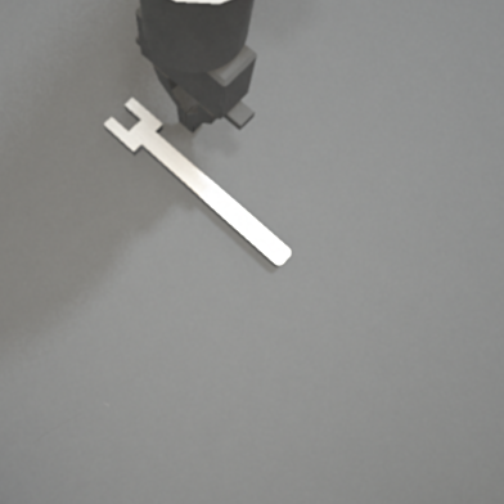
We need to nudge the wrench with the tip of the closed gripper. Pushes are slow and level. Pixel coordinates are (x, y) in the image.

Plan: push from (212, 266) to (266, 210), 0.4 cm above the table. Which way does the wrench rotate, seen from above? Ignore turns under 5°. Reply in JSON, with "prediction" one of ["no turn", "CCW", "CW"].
{"prediction": "CCW"}
